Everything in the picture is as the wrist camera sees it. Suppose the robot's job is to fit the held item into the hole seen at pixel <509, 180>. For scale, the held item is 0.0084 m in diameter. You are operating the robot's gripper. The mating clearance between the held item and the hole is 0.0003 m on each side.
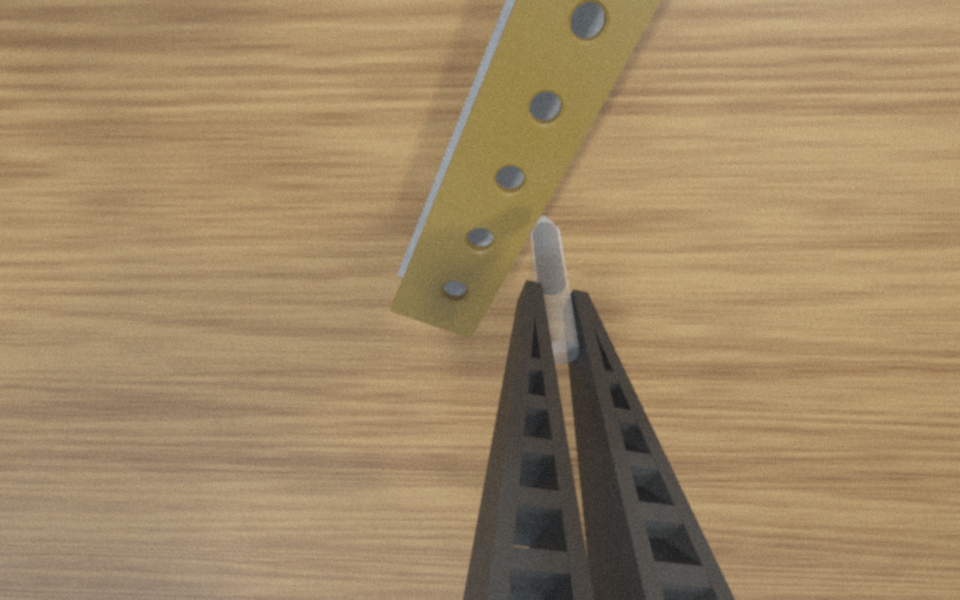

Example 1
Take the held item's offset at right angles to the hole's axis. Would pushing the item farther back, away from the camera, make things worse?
Yes

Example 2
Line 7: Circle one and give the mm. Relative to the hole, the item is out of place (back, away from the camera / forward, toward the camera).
Back, away from the camera, 9.0 mm

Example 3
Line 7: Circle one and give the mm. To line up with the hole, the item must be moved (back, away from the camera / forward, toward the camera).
Forward, toward the camera, 9.0 mm

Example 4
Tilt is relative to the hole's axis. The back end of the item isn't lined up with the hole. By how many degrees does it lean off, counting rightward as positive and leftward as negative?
+2.0°

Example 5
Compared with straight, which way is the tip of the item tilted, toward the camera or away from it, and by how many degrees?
Toward the camera, 6.2°

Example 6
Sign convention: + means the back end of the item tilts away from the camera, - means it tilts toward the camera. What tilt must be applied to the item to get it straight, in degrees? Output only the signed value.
-6.2

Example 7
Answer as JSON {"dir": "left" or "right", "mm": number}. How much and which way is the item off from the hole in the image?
{"dir": "right", "mm": 9.6}

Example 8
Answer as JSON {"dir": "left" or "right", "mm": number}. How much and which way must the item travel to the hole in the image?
{"dir": "left", "mm": 9.6}

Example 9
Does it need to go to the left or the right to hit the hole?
left
